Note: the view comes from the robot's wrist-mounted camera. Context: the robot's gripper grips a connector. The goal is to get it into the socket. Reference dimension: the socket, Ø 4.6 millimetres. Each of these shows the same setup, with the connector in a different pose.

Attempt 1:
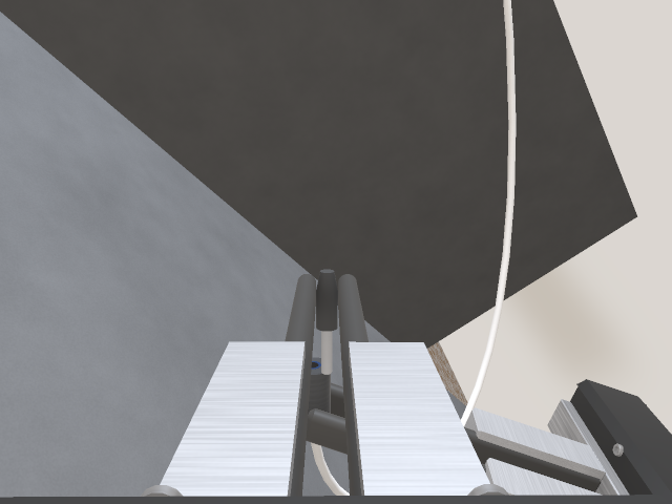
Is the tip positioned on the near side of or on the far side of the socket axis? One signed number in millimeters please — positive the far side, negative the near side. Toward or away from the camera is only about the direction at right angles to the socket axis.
-8.0

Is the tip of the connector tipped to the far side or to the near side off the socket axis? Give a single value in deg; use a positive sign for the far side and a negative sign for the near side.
-2

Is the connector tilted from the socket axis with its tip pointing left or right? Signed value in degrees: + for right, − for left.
-1

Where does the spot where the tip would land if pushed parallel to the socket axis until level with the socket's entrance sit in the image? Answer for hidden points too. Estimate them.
(326, 375)

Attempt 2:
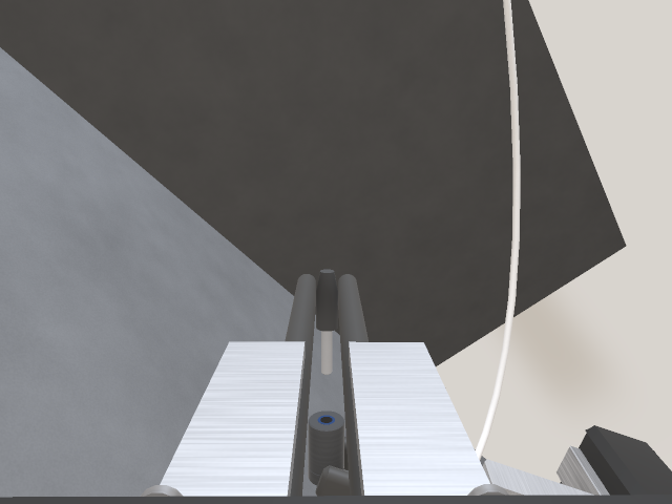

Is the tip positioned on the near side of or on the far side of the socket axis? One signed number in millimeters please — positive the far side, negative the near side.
0.0

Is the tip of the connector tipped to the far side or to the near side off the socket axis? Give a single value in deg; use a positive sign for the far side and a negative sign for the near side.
0

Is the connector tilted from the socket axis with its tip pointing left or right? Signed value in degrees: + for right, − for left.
0

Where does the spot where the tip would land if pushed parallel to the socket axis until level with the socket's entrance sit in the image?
(326, 419)

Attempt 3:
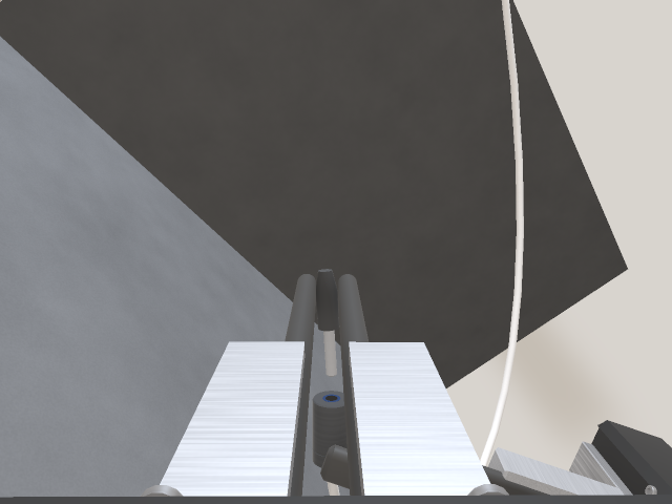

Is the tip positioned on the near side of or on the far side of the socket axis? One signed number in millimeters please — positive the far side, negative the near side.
1.1

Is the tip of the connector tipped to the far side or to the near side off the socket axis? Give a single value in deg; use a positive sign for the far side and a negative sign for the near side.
0

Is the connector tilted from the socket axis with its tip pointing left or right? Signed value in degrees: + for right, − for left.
4

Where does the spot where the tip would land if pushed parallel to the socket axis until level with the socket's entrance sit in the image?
(331, 397)

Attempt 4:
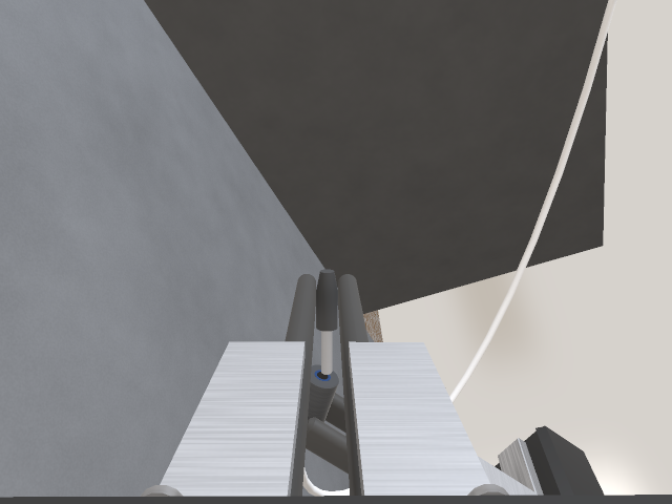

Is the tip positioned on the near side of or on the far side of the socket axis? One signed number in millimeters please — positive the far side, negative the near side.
-8.8

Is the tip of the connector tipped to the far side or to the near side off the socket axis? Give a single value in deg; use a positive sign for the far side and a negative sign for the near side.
-8

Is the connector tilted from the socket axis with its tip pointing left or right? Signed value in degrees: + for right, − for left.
18

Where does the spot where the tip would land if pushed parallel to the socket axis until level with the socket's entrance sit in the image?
(320, 390)

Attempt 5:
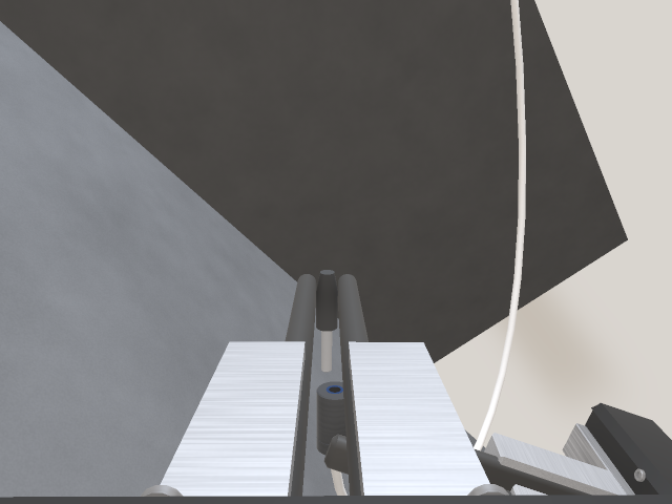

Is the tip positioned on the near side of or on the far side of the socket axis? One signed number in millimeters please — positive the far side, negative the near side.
-0.1

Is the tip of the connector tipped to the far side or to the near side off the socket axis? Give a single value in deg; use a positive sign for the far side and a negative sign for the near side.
5

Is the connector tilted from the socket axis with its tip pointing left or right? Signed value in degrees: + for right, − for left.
0

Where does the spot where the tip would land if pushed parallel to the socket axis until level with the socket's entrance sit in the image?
(326, 389)

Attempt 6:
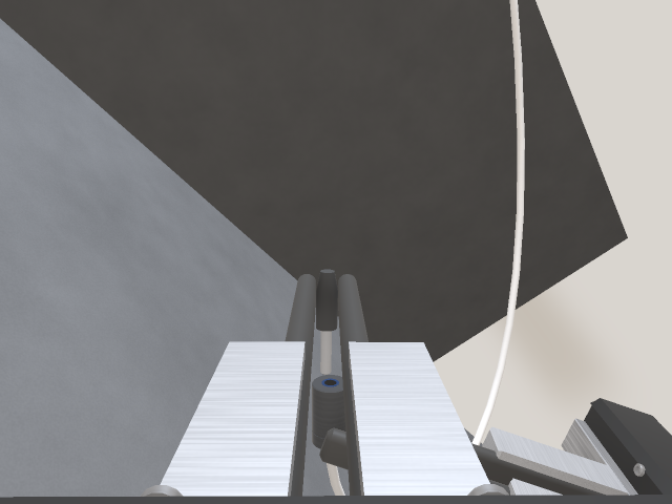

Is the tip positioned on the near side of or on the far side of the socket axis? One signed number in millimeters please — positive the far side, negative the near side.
-1.0

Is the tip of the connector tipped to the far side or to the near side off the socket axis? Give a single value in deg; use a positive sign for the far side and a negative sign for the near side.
0

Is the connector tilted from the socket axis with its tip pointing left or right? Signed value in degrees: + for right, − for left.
-1

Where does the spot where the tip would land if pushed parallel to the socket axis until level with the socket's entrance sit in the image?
(325, 383)
